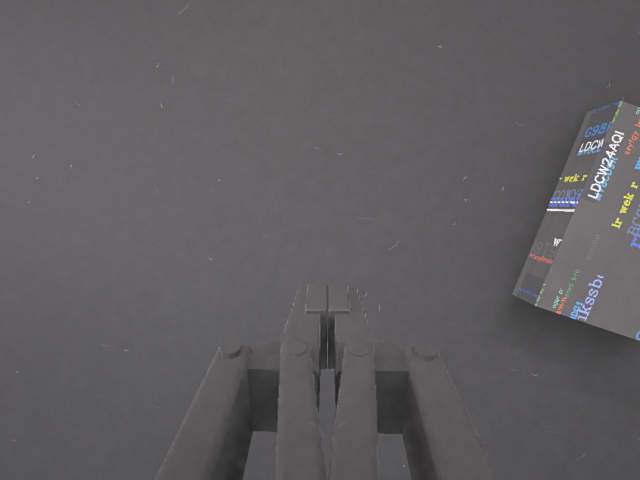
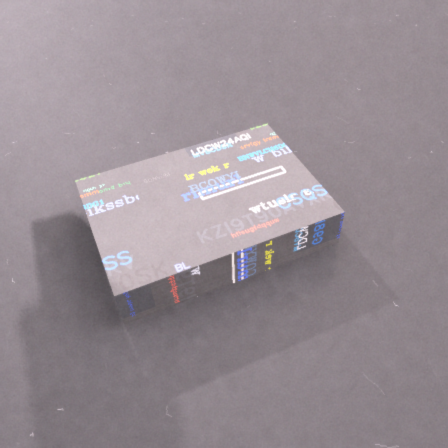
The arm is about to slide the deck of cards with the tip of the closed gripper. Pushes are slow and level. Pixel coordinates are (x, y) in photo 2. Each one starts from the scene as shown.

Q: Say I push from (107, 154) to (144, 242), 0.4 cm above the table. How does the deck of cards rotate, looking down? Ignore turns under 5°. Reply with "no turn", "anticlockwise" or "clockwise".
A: anticlockwise

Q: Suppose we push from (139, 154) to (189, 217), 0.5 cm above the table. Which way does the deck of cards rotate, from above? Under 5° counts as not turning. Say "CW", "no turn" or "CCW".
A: CCW

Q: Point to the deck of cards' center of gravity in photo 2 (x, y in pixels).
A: (204, 211)

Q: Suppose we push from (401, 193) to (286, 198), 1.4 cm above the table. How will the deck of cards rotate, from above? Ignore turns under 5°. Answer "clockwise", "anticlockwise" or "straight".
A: straight

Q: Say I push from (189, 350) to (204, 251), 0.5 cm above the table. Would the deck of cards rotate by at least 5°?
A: No.

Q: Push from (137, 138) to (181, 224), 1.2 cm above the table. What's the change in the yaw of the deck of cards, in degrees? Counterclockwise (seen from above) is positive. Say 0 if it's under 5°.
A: 33
